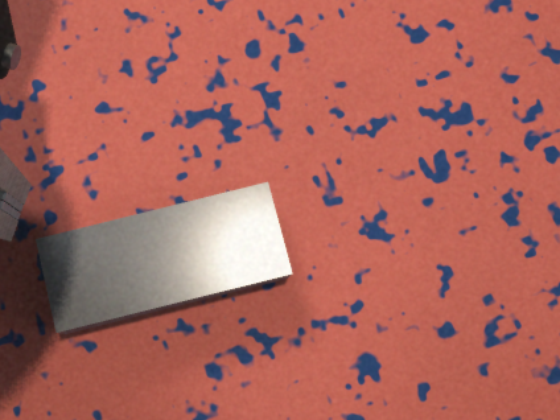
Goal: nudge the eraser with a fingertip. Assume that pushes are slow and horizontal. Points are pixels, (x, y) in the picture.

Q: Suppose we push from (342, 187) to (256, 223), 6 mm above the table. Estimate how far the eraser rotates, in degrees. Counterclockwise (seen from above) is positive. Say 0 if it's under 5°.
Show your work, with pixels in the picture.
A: In the picture, it goes mostly left.
The center of mass is at (165, 259).
The push's line passes through the center of mass.
Pushing left, through the center of mass, slides it with almost no turn.
Answer: 0
